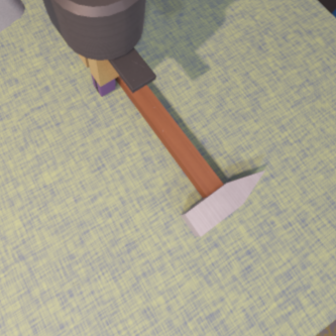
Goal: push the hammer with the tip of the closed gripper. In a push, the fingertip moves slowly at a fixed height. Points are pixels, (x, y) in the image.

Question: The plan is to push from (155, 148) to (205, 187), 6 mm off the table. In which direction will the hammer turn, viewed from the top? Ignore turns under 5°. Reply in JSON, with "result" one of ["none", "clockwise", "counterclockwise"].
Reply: {"result": "clockwise"}
